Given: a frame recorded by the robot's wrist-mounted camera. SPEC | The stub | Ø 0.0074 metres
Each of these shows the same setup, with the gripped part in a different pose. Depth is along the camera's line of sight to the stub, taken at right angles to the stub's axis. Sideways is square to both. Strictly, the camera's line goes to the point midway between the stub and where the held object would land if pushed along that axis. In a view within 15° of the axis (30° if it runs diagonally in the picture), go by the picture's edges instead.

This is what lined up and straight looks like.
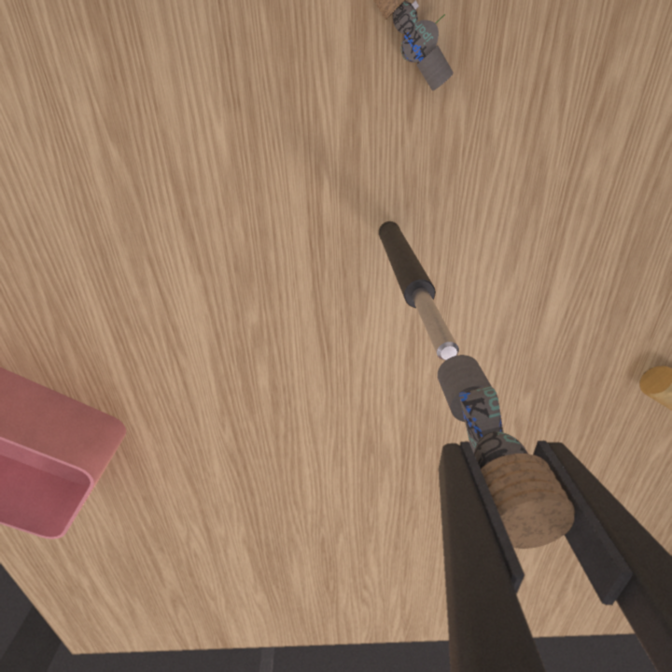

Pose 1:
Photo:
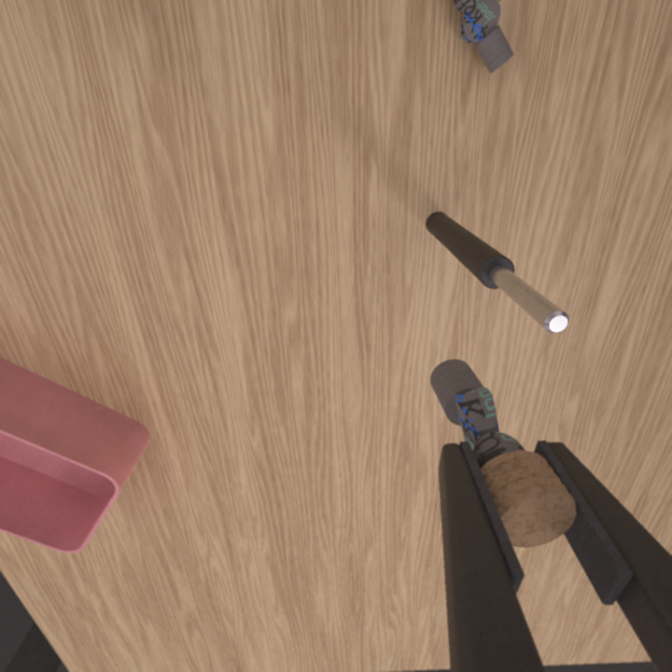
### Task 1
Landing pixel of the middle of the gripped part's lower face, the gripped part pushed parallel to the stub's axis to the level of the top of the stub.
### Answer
(448, 372)

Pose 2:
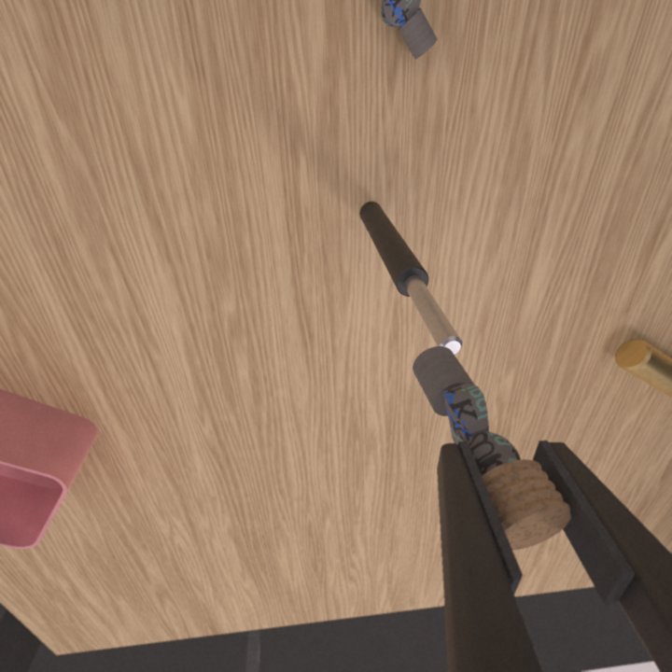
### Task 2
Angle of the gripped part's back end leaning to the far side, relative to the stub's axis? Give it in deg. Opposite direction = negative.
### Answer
6
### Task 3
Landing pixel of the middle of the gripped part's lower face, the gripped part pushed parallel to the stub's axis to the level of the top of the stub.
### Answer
(427, 352)

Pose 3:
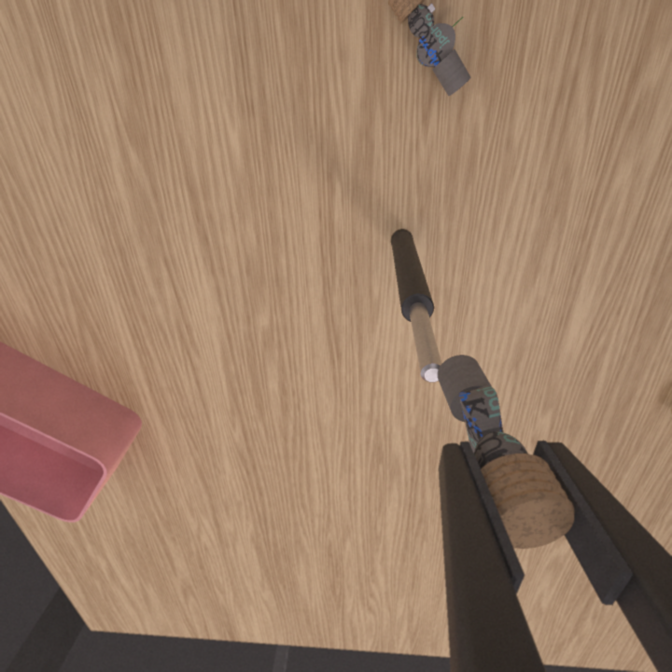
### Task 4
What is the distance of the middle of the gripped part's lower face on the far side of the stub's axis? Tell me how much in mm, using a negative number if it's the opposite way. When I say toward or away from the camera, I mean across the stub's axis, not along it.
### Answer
-0.4
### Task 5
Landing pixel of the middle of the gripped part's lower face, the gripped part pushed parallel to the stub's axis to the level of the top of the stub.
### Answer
(456, 368)

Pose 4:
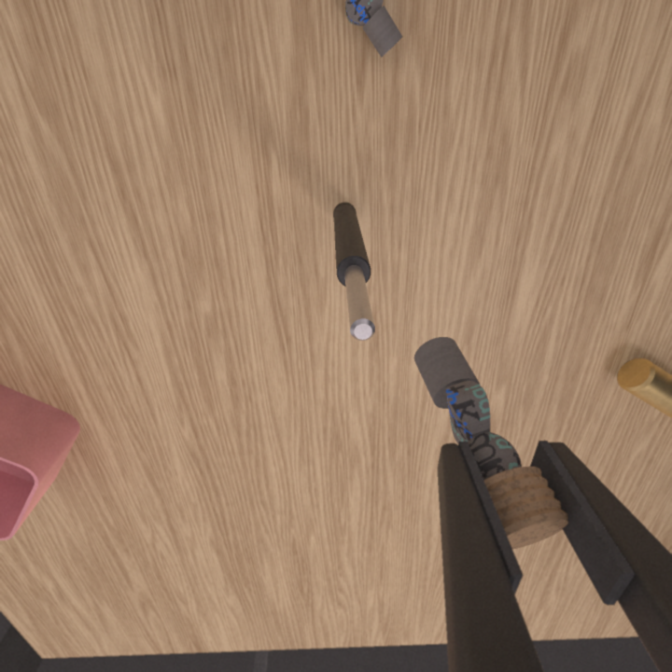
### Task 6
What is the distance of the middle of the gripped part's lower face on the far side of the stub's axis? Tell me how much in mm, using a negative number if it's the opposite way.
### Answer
11.9
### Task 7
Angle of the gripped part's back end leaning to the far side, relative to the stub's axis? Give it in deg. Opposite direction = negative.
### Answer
18
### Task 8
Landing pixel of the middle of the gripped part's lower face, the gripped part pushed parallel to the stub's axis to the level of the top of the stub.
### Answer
(432, 347)
